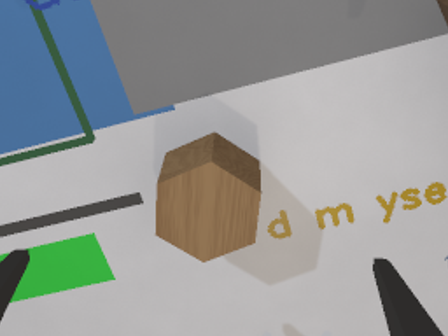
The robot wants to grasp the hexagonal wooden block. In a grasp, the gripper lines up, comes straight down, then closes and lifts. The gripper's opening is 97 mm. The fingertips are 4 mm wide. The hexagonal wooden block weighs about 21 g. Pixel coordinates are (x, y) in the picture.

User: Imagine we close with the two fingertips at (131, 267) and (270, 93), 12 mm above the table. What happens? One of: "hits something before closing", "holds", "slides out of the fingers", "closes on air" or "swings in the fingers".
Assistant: holds
